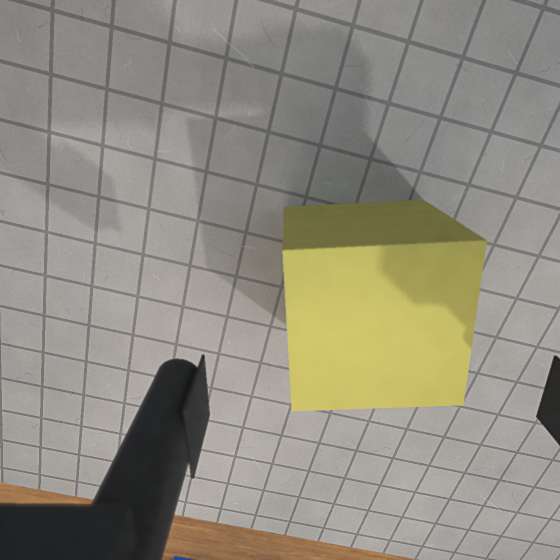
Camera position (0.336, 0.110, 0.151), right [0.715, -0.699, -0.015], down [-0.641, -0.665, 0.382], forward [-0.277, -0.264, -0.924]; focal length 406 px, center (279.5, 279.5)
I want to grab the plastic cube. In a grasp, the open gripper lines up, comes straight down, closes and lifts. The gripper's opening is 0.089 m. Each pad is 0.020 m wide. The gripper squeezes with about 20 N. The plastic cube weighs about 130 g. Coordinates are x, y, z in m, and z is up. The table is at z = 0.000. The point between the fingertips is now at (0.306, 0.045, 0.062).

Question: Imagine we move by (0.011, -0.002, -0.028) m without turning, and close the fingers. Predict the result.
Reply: It's held firmly, and lifts cleanly.

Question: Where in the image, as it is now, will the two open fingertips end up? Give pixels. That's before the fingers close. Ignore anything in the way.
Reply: (249, 316) and (526, 316)

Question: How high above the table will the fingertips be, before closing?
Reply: 0.034 m
